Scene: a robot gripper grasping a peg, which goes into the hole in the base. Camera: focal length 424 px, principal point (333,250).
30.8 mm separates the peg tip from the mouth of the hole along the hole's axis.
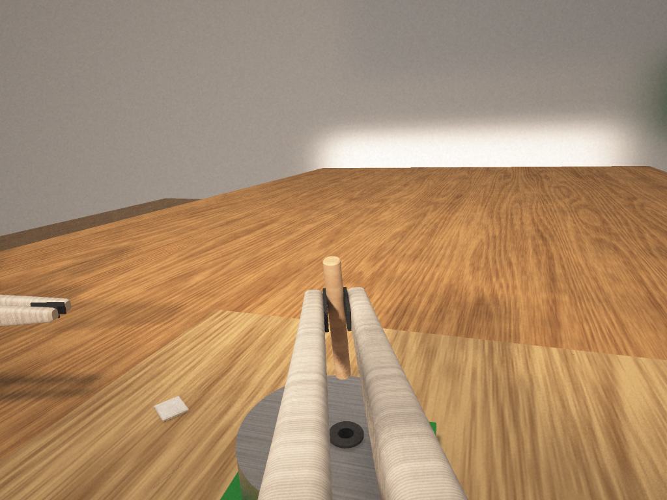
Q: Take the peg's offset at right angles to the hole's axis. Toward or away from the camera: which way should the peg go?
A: Away from the camera
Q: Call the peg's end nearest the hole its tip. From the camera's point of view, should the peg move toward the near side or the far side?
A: Toward the far side.
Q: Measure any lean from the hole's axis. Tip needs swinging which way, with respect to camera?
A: Toward the camera.
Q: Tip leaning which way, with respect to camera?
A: Away from the camera.
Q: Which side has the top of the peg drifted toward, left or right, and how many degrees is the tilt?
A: Left, 2°
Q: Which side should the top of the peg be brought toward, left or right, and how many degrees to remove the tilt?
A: Right, 2°
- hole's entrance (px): (345,432)
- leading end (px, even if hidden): (343,374)
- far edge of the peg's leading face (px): (342,369)
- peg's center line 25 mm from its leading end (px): (338,325)
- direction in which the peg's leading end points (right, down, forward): [0.09, 0.87, 0.48]
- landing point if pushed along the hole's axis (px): (345,438)
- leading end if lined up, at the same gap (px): (343,369)
